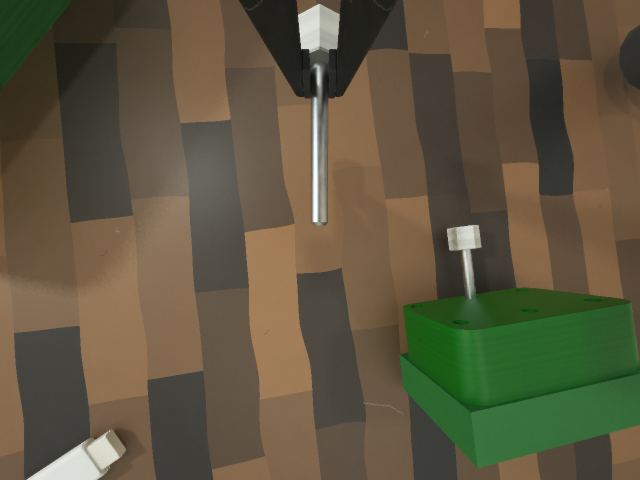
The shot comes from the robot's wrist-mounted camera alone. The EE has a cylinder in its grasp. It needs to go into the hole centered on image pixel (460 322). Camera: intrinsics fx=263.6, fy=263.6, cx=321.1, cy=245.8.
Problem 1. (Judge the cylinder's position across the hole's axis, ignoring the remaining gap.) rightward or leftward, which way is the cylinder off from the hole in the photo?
leftward
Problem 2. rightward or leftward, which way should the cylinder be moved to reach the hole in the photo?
rightward
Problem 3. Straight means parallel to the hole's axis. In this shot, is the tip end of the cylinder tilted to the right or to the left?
It's tilted to the left.
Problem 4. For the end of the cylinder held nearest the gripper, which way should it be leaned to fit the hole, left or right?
left
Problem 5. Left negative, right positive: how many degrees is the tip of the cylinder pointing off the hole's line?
-6.5°
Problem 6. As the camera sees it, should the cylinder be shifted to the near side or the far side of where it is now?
the far side
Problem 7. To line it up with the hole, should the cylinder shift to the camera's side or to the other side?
the other side
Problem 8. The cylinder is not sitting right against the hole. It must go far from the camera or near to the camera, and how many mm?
Far from the camera, by 46 mm.
